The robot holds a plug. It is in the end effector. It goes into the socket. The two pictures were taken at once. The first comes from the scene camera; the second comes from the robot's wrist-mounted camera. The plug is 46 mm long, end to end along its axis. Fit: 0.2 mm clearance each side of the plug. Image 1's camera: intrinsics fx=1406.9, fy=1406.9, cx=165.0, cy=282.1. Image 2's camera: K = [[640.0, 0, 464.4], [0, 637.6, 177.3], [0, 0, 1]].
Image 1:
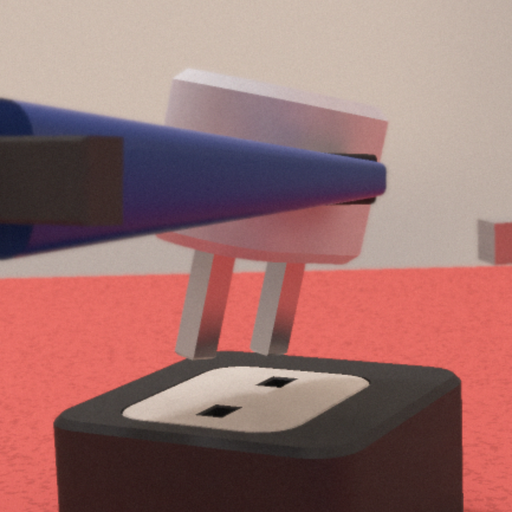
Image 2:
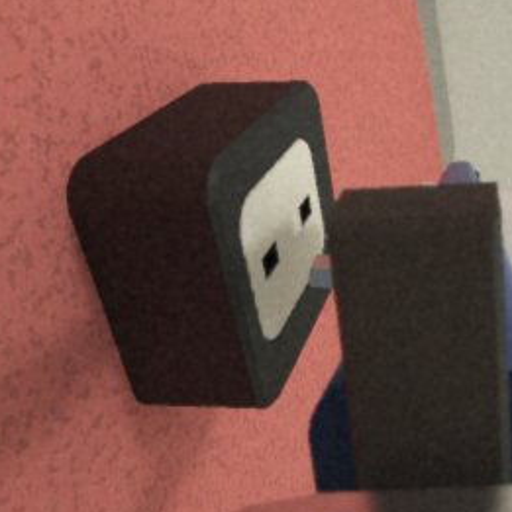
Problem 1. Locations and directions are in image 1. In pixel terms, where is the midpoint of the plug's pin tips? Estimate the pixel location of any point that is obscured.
(232, 355)
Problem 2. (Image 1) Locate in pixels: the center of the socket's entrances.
(248, 395)
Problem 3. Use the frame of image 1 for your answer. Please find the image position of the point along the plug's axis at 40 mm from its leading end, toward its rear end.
(279, 125)
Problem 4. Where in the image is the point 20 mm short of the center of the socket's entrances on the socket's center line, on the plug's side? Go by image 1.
(244, 284)
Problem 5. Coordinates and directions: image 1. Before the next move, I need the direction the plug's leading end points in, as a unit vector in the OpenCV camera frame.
[-0.19, 0.97, 0.13]
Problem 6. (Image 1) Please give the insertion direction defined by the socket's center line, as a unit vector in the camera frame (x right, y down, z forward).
[0.05, 0.99, 0.17]
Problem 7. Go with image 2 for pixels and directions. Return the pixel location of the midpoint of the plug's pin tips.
(319, 246)
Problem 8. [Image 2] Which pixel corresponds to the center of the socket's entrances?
(289, 233)
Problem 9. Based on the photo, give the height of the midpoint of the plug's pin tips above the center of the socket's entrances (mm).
8.6 mm
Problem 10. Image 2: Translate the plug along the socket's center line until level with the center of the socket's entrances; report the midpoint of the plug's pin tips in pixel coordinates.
(280, 246)
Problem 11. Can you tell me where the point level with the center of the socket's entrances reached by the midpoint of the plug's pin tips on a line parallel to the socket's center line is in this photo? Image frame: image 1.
(234, 403)
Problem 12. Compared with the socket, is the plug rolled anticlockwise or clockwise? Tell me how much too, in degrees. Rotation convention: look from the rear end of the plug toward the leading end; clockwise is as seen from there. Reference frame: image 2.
clockwise, 7.7°
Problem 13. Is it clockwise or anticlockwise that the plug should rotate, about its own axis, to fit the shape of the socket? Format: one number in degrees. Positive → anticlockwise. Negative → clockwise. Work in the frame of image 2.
7.7
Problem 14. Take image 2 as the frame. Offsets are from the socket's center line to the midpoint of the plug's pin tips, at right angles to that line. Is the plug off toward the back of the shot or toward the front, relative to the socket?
Toward the front
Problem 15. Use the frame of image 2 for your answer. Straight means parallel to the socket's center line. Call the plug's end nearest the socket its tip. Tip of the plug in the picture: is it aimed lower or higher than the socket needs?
higher
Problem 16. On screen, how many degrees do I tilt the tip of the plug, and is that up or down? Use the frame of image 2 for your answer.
5.0°, down
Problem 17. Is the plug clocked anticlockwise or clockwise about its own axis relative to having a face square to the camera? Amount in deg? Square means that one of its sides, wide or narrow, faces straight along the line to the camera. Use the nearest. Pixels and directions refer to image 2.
anticlockwise, 24.6°
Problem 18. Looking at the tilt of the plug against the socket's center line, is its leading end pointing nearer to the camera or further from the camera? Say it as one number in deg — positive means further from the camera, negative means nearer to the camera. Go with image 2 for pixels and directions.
-12.8
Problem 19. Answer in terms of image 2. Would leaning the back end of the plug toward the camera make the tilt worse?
No
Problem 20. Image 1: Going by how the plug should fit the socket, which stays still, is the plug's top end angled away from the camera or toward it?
The top end is angled 2.3 degrees away from the camera.
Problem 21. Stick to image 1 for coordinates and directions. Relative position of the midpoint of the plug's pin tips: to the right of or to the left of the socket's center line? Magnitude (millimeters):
left, 2.5 mm
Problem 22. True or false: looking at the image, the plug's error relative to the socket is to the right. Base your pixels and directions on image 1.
False
